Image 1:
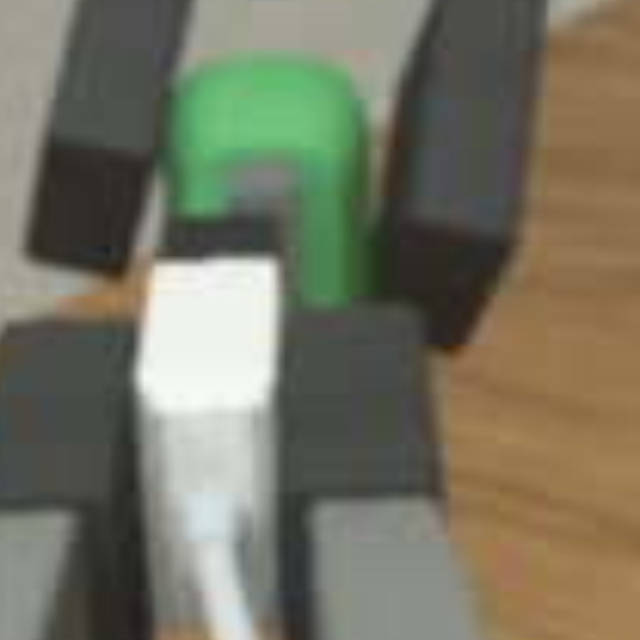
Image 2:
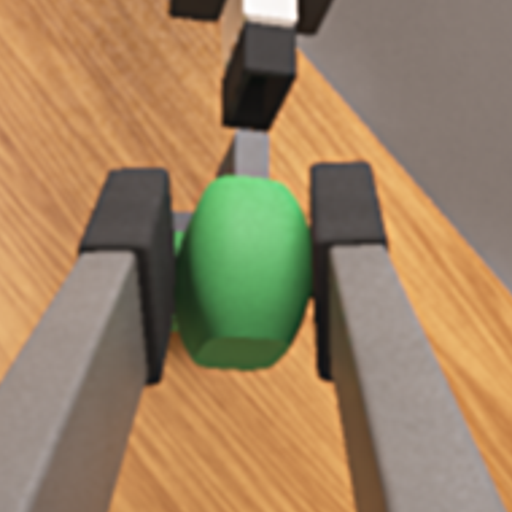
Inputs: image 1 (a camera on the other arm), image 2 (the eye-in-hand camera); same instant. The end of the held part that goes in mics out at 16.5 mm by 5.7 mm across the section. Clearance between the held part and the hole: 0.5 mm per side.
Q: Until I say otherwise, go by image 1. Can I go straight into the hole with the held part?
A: No. Move the held part 3.0 mm to the left and 0.7 mm further from the camera. Then slide it straight in.

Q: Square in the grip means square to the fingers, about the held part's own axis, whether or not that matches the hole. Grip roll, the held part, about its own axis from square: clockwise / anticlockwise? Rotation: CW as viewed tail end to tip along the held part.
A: clockwise
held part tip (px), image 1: (264, 278)
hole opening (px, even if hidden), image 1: (226, 328)
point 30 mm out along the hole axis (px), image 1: (234, 211)
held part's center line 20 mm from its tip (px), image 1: (267, 211)
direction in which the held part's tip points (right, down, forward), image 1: [0.03, 0.27, -0.96]
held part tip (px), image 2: (241, 152)
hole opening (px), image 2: (257, 103)
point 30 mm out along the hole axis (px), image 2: (260, 259)
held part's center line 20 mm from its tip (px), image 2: (241, 261)
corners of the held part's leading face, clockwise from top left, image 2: (236, 129), (268, 133), (246, 173), (216, 170)
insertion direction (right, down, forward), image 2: [-0.03, -0.84, 0.55]
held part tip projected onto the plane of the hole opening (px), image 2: (241, 100)
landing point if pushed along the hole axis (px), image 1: (262, 323)
